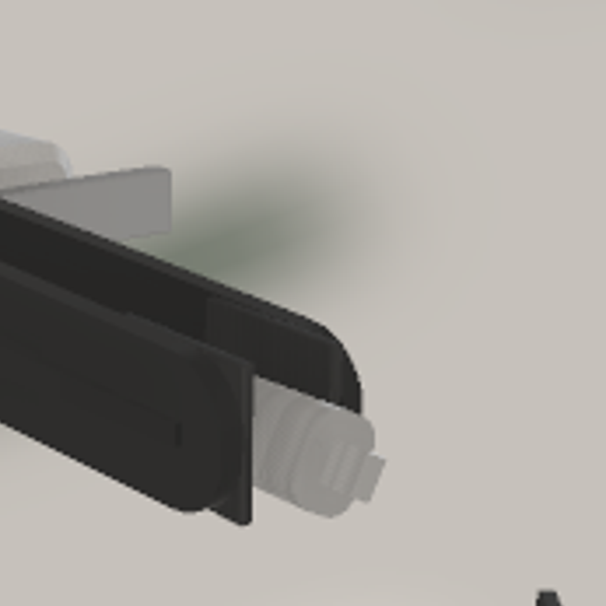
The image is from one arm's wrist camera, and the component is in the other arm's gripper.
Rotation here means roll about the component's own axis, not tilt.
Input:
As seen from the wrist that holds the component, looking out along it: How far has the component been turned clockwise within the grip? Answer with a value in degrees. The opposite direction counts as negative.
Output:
-28
